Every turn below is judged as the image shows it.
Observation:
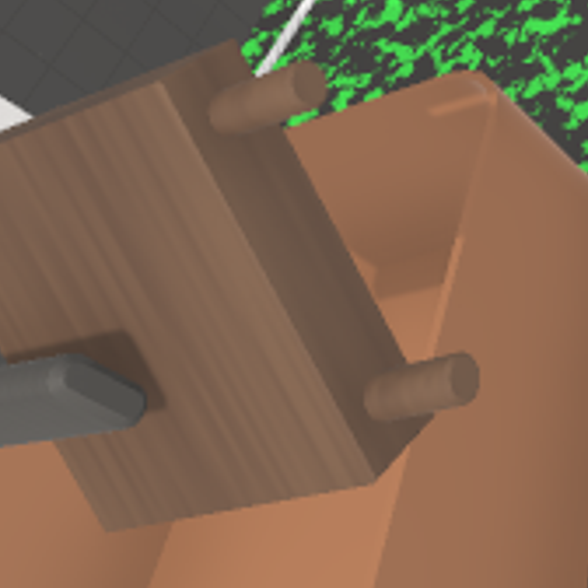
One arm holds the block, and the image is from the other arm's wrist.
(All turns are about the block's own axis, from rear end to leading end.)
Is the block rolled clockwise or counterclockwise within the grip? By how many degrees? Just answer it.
28° clockwise
